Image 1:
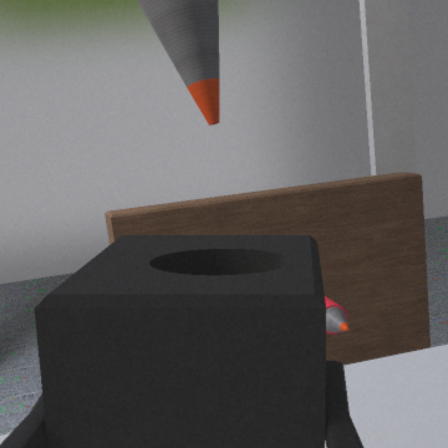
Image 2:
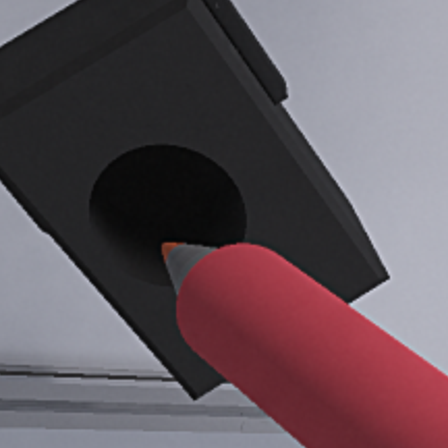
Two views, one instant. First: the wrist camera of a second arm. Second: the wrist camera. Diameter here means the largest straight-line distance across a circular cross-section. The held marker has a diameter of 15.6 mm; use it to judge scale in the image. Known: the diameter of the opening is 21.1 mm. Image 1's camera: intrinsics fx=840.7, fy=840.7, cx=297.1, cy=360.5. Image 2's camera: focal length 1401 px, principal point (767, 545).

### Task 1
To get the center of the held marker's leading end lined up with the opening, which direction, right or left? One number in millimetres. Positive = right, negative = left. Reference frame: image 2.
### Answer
1
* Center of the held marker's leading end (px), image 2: (167, 248)
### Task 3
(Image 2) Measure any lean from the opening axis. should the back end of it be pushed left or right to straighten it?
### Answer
left
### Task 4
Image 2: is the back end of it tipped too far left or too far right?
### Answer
right
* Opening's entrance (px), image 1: (220, 260)
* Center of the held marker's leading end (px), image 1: (214, 123)
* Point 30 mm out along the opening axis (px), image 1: (214, 46)
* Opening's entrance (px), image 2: (169, 217)
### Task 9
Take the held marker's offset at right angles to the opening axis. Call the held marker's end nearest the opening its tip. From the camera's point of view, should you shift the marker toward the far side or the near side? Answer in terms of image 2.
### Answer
The far side
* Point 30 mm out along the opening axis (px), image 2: (183, 289)
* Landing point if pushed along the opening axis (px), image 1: (218, 264)
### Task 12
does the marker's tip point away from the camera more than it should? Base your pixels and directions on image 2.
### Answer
no
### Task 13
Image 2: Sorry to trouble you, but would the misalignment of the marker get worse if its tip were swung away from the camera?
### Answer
No
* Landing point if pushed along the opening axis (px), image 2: (159, 203)
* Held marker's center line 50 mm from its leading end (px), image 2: (348, 391)
